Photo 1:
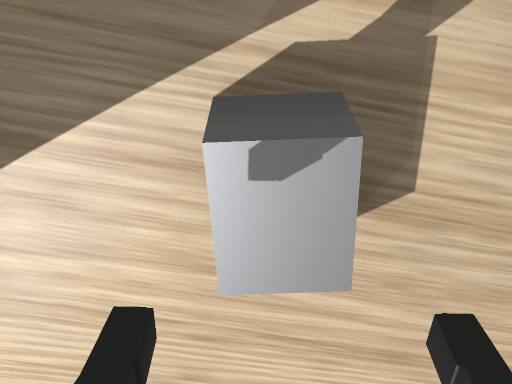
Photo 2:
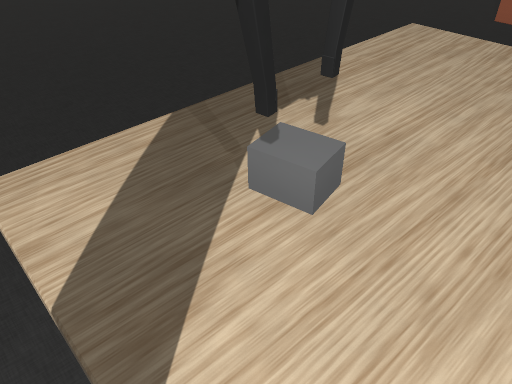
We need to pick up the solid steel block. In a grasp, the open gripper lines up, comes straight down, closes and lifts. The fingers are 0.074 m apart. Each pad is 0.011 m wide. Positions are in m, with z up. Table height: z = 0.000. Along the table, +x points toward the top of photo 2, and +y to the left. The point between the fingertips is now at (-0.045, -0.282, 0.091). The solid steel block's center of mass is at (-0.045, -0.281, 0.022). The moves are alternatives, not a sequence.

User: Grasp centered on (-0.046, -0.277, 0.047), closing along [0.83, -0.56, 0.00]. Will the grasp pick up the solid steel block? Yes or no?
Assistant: No

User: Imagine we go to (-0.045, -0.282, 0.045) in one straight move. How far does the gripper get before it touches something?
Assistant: All the way

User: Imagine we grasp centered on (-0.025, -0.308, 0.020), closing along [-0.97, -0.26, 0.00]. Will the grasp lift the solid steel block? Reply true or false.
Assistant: false

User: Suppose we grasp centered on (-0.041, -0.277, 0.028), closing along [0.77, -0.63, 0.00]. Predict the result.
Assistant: It's held firmly, and lifts cleanly.

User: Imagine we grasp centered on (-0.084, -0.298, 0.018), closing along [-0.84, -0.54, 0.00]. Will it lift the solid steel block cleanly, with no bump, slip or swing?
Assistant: No.

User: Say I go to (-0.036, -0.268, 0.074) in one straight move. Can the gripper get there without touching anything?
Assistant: Yes

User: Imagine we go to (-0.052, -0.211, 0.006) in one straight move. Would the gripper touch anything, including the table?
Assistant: Yes.

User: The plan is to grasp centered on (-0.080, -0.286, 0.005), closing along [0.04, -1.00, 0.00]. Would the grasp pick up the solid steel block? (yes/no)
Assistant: no

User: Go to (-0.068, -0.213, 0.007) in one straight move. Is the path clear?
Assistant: No

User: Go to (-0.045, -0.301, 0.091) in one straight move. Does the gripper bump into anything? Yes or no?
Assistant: No
